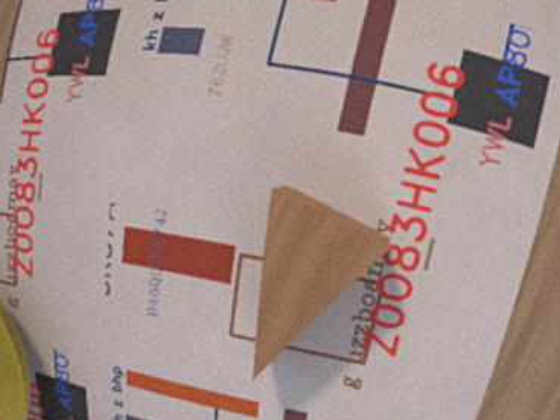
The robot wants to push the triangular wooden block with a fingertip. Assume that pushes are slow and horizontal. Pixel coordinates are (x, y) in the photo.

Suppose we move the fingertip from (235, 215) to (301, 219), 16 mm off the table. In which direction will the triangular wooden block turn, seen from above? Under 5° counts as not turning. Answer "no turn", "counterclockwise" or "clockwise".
clockwise
